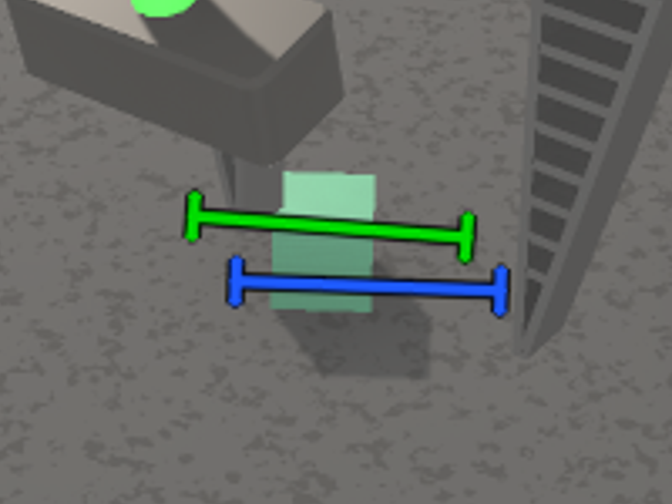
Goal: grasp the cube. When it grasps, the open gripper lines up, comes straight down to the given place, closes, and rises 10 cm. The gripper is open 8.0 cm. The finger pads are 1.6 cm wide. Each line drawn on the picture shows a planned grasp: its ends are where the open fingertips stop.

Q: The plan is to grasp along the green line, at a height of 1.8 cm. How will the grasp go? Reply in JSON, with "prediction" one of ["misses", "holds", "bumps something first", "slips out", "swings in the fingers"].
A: {"prediction": "holds"}
